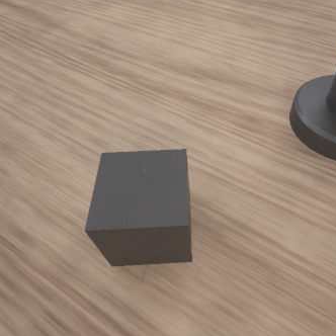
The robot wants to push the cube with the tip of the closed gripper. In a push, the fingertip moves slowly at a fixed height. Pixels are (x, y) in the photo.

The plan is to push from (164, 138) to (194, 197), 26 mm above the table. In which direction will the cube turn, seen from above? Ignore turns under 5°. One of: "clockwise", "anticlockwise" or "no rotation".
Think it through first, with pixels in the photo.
In the photo, it goes mostly down.
The center of mass is at (148, 208).
The push's line passes right of the center of mass.
Pushing down, right of the center of mass, turns it clockwise.
Answer: clockwise
